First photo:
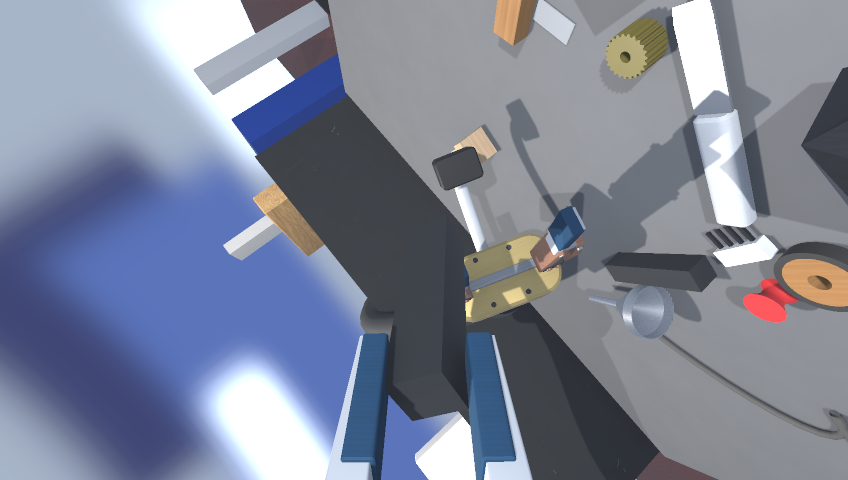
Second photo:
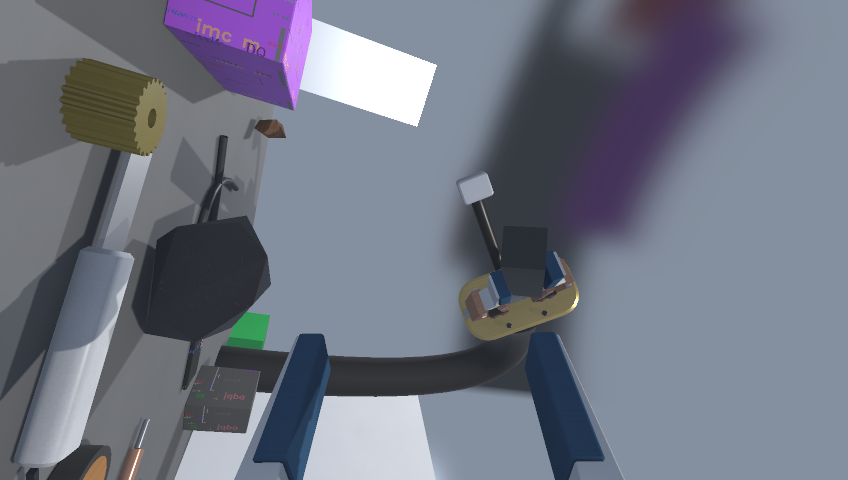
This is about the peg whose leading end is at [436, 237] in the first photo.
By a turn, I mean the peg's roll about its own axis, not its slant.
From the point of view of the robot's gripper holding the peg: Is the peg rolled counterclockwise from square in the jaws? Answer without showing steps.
yes
